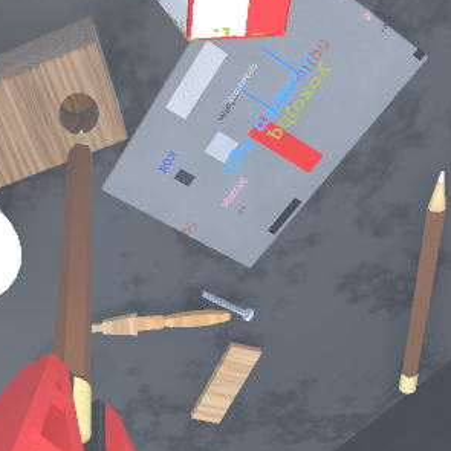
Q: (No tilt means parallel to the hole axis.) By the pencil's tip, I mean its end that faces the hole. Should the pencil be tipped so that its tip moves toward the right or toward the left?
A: Its tip should move toward the left.
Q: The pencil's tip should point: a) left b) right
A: a
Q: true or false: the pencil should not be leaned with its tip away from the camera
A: false
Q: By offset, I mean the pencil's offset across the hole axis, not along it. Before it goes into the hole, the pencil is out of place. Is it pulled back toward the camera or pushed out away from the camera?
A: Pushed out
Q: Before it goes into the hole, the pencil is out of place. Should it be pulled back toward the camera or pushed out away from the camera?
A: Pulled back
